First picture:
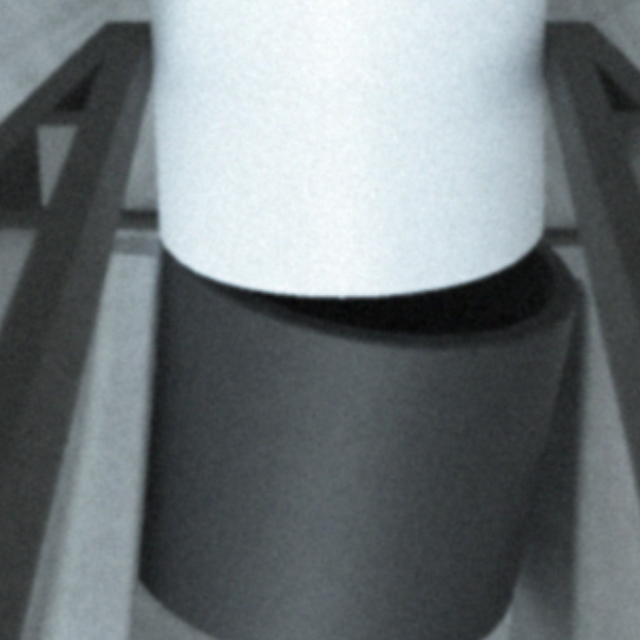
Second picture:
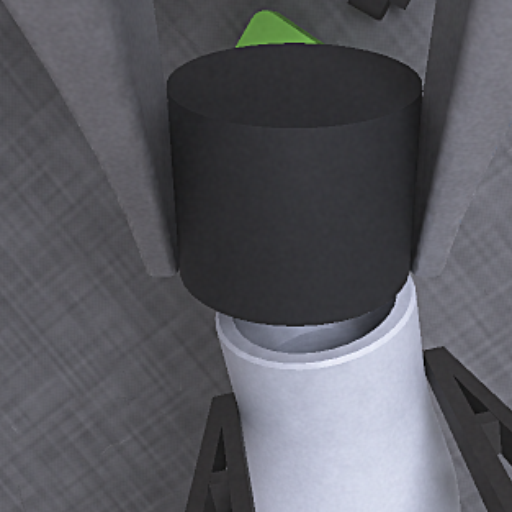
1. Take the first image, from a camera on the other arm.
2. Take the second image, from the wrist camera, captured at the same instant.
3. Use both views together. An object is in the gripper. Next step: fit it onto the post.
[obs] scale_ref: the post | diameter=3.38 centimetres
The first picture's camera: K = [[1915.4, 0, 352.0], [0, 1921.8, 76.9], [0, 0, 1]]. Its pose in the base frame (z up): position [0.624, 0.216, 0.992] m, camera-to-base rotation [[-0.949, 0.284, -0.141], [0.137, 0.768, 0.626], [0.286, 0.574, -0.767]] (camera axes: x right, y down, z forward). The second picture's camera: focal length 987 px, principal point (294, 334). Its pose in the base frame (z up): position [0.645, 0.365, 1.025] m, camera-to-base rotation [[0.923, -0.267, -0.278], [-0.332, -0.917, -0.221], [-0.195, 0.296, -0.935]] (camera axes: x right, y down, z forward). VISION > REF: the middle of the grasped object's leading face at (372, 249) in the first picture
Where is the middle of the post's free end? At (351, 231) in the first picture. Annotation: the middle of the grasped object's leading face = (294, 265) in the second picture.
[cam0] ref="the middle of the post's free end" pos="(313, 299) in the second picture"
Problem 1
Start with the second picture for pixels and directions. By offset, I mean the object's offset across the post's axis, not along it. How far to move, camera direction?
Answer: 5.4 mm toward the camera.
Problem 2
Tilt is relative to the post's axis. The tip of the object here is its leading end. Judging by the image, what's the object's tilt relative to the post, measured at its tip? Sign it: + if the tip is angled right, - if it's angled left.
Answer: -10°
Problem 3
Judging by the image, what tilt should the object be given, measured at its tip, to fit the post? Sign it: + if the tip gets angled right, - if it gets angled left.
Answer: 10°
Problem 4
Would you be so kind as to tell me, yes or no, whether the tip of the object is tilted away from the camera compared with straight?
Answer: No
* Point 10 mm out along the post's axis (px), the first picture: (353, 337)
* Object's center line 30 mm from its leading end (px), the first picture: (321, 533)
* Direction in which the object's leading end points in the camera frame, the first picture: [0.16, -0.94, -0.30]
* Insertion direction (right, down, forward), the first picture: [-0.02, -0.97, -0.24]
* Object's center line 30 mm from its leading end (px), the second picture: (294, 91)
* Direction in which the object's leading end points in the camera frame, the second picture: [0.00, 0.84, 0.55]
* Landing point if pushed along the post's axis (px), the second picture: (298, 283)
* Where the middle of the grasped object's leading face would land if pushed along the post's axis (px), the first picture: (371, 211)
